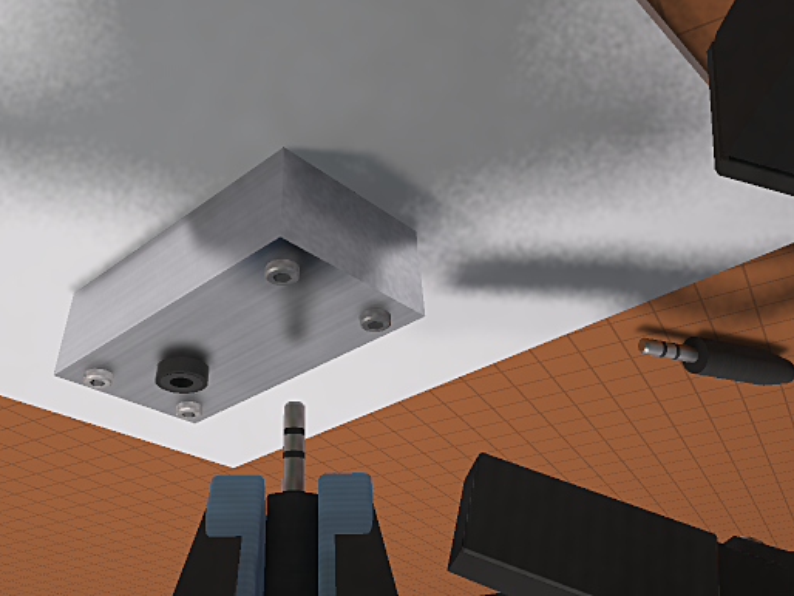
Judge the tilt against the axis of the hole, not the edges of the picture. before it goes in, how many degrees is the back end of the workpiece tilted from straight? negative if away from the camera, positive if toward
-10°
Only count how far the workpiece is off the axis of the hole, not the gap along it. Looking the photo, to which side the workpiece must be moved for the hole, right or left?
Left
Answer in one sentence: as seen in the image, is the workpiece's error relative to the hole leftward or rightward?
Its error is rightward.
